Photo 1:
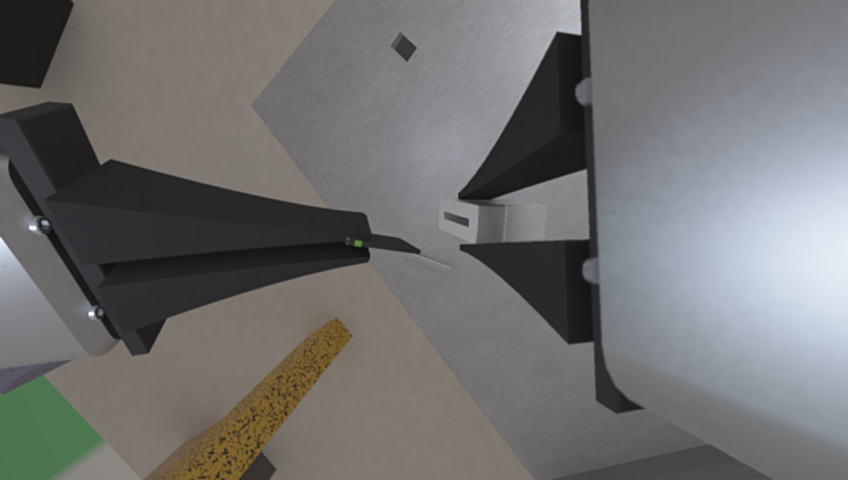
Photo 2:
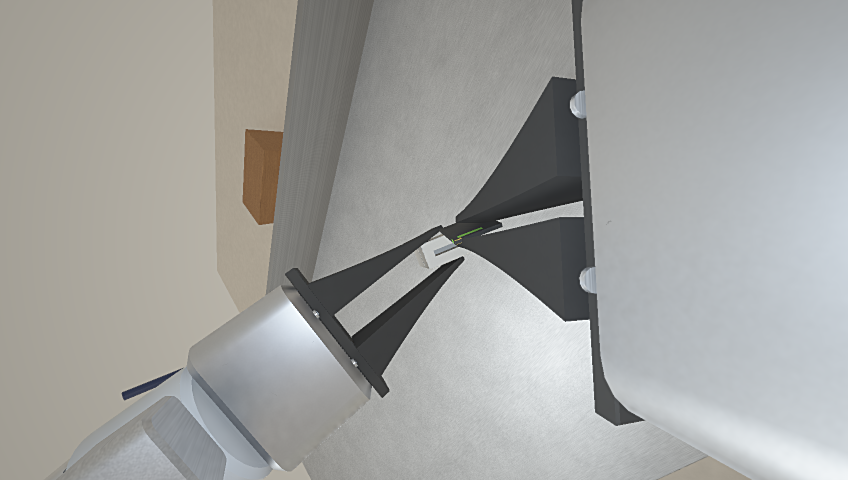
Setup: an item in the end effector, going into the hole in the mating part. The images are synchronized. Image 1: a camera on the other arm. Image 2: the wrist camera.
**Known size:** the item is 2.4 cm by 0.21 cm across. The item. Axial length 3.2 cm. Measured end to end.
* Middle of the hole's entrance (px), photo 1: (455, 218)
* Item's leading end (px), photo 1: (409, 245)
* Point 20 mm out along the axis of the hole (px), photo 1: (416, 220)
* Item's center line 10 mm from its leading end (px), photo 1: (389, 242)
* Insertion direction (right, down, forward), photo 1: [0.93, -0.06, 0.36]
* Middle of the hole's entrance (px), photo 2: (452, 246)
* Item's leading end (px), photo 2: (459, 223)
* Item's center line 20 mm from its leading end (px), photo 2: (470, 229)
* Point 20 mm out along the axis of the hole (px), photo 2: (462, 245)
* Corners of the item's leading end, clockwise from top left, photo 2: (439, 229), (478, 214), (479, 217), (440, 232)
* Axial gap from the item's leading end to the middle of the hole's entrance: 22.3 mm
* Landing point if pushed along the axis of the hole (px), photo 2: (449, 226)
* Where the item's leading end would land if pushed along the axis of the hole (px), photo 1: (452, 242)

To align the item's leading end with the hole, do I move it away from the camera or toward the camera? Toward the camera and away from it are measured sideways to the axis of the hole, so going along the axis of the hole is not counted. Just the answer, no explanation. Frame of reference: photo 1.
Toward

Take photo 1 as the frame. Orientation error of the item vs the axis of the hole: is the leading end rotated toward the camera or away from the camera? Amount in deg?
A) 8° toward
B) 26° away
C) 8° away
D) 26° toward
C

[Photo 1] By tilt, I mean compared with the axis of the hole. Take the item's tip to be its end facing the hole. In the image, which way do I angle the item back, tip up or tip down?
Tip up

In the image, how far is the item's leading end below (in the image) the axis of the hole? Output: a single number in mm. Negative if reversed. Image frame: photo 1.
11.7

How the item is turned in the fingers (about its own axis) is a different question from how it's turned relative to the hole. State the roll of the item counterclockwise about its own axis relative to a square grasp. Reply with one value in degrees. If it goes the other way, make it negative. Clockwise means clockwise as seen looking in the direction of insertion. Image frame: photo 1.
20
